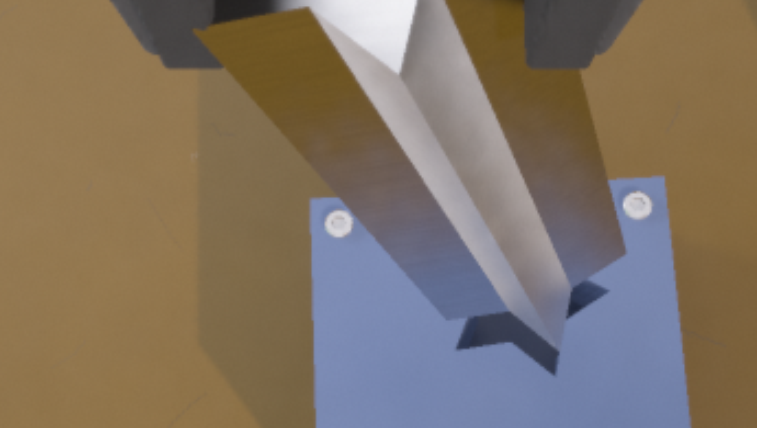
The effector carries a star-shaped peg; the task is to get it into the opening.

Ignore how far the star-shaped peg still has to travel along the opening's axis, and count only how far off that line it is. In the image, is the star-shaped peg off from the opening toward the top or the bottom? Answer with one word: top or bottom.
bottom
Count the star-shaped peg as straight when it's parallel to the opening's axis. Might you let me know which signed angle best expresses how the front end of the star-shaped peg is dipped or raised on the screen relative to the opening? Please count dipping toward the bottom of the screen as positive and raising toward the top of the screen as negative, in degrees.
+3°
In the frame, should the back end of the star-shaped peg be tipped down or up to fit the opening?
down
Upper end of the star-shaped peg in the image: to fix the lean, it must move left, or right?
right
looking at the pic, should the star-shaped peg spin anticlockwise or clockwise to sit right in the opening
anticlockwise
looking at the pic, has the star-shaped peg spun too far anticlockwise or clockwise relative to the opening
clockwise
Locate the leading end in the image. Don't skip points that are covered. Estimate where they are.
(525, 259)
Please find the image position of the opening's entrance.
(522, 295)
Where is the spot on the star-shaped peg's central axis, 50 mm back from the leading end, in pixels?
(469, 152)
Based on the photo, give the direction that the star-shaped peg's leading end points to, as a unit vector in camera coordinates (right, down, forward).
[0.24, 0.33, 0.91]
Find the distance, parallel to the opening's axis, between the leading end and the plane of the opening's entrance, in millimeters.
Hard to tell when looking along the axis: about 26 to 51 mm. A look from the side would settle it.
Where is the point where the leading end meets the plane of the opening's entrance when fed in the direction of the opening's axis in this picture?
(523, 301)
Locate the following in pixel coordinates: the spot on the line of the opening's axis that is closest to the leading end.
(524, 252)
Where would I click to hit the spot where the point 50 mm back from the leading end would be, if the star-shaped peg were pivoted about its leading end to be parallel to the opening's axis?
(530, 170)
